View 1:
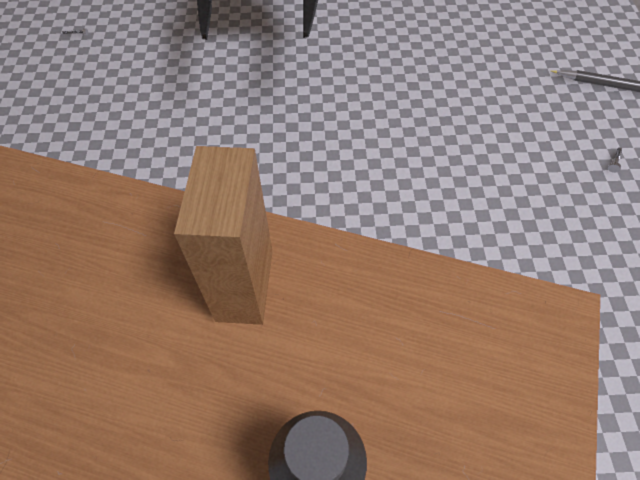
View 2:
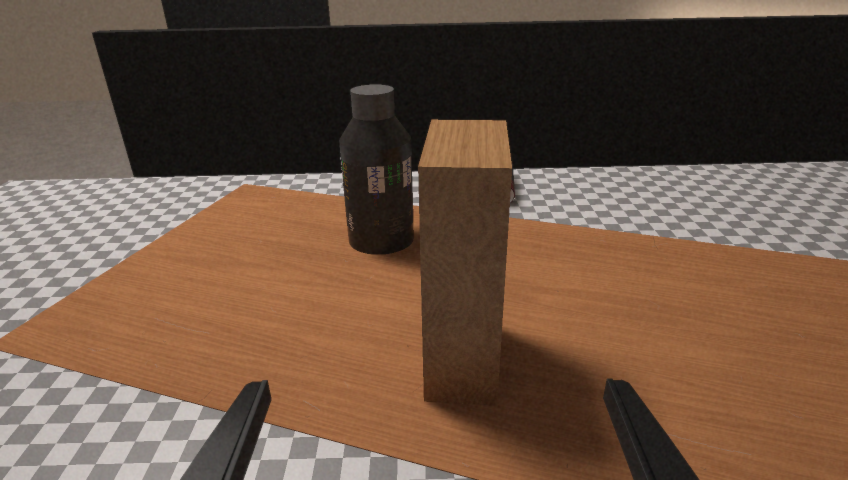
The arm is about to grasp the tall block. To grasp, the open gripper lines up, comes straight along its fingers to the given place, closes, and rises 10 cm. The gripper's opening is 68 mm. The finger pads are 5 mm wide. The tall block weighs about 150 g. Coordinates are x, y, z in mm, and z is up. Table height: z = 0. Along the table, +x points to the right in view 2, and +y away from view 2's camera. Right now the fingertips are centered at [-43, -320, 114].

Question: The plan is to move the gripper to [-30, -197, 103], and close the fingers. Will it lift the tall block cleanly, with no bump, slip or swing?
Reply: Yes

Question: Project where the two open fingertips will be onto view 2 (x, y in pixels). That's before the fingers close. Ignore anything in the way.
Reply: [379, 193] and [545, 191]

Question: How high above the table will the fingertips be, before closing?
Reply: 103 mm

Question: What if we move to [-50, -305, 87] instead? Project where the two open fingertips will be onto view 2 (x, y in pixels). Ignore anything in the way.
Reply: [270, 425] and [541, 424]

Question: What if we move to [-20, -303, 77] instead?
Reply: [391, 444] and [651, 444]

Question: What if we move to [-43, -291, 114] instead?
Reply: [298, 306] and [570, 304]

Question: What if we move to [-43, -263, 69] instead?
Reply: [332, 366] and [536, 365]

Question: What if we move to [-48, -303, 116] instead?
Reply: [263, 328] and [561, 326]

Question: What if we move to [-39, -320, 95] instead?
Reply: [301, 451] and [611, 450]

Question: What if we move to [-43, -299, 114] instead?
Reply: [292, 325] and [578, 323]
